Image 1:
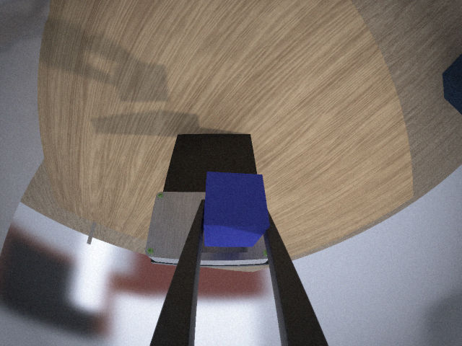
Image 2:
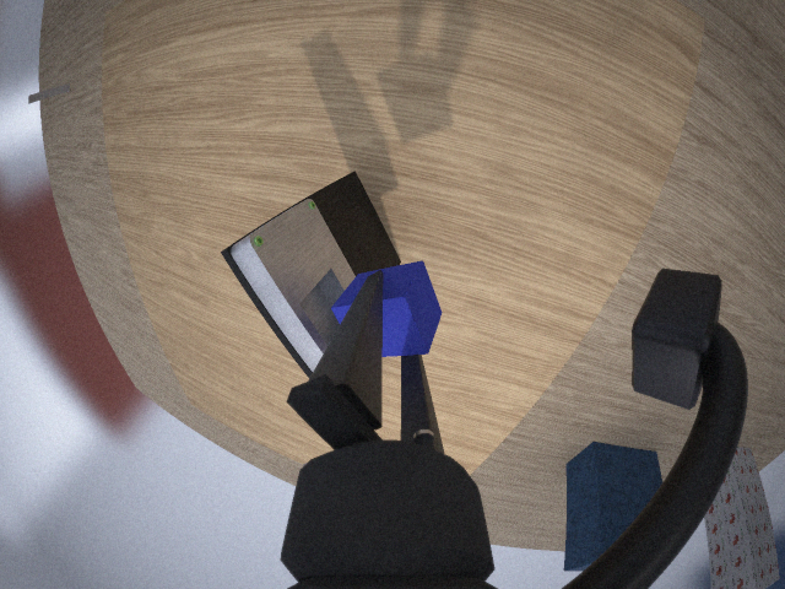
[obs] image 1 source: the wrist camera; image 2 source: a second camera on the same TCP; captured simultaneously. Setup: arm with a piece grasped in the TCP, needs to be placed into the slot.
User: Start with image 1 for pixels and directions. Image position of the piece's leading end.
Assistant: (228, 224)

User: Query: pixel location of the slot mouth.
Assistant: (222, 230)

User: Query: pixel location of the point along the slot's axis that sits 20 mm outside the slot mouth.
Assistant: (222, 221)

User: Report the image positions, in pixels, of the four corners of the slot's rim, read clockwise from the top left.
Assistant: (200, 209), (244, 209), (247, 252), (197, 252)

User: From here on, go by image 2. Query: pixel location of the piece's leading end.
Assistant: (358, 315)

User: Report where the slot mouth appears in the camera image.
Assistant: (333, 311)

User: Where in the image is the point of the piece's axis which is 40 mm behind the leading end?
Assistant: (416, 307)

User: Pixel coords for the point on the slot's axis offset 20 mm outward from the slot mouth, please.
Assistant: (357, 305)

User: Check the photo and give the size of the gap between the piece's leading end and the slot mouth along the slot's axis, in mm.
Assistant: 18.4 mm

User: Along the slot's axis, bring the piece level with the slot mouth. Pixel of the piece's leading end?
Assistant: (335, 320)

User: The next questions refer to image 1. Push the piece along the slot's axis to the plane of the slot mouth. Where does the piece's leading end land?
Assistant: (228, 233)

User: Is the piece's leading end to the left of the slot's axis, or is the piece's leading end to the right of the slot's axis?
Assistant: right

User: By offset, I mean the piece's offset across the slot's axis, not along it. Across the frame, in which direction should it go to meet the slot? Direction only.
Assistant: left

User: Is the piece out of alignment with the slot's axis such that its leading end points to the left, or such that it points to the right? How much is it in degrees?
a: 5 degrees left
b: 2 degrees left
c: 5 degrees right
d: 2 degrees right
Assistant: a

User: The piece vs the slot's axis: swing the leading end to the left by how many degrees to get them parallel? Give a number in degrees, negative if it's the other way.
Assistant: -5

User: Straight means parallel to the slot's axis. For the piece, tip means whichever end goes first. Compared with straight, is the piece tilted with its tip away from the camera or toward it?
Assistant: It's tilted with its tip away from the camera.

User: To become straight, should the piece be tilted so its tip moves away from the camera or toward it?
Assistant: It should be tilted so its tip moves toward the camera.

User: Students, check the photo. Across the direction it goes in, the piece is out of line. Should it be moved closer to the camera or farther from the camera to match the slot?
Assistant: Farther

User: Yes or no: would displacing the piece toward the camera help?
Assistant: No

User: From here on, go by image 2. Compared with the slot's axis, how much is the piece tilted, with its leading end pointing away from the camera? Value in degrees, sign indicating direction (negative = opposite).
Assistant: 0
